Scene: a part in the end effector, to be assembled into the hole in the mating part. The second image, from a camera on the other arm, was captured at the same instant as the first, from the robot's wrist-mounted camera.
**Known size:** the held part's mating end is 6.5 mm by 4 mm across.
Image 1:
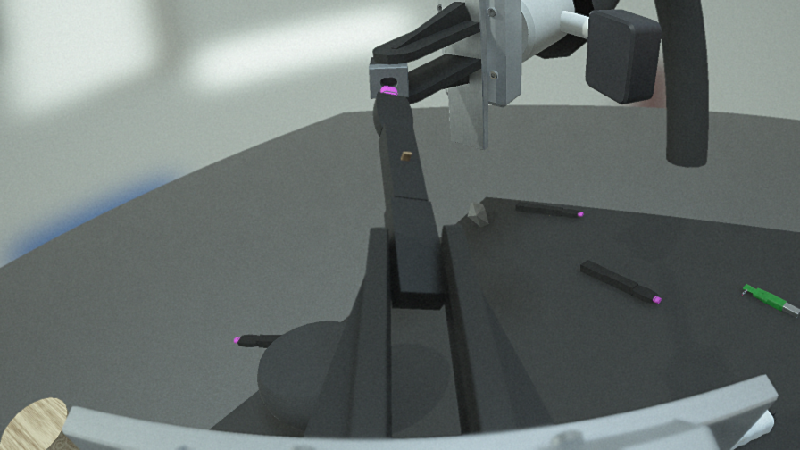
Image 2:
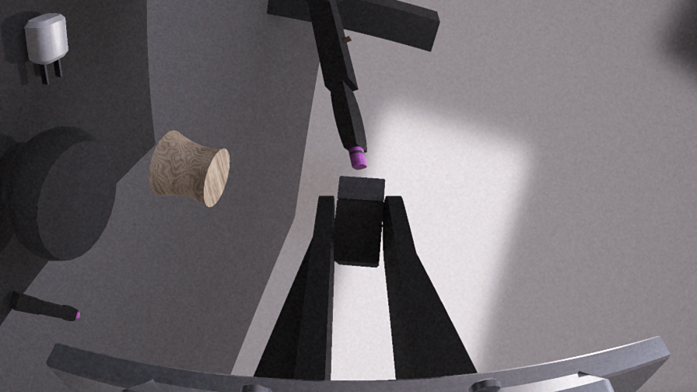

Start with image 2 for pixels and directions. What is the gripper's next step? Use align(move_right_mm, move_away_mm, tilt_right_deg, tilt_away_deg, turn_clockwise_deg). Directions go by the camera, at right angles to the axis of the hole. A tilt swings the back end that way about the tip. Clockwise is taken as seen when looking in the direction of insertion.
align(1.6, -0.1, 17, 3, -16)
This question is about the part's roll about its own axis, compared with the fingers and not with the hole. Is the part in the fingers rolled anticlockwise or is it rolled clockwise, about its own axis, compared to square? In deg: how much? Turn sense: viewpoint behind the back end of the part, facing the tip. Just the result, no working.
Clockwise, 17°
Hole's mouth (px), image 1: (388, 83)
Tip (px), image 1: (388, 90)
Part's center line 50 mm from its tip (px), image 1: (402, 178)
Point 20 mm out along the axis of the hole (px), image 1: (388, 97)
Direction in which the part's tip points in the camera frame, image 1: [-0.10, -0.75, 0.65]
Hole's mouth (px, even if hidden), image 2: (363, 184)
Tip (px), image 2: (359, 167)
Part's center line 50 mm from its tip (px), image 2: (330, 36)
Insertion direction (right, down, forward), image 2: [-0.09, 0.96, -0.27]
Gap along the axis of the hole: 6 mm
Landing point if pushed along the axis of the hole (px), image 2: (358, 184)
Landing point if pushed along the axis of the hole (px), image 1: (388, 86)
